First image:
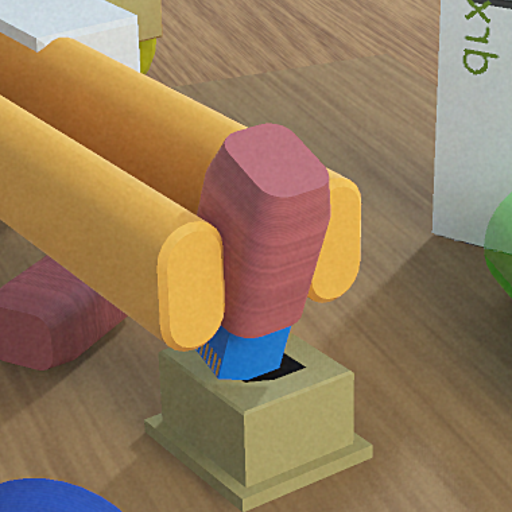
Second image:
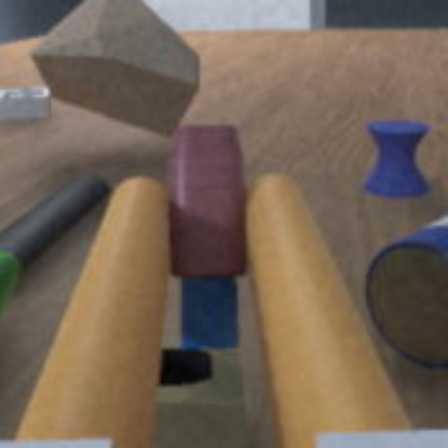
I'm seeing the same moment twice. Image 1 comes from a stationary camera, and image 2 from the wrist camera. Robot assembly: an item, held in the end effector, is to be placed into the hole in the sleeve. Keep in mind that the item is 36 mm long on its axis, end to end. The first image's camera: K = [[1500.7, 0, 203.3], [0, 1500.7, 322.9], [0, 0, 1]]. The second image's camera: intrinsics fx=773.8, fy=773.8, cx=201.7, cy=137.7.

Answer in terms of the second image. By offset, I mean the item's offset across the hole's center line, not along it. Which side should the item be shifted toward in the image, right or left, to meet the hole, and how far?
Left, 4.5 mm
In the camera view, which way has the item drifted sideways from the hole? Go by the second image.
To the right
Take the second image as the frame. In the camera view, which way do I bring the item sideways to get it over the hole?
To the left
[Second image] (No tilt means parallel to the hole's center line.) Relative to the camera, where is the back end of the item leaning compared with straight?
Away from the camera
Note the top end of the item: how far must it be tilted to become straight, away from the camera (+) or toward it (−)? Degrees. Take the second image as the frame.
-21°
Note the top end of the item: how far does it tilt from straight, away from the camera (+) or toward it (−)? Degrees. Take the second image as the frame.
21°
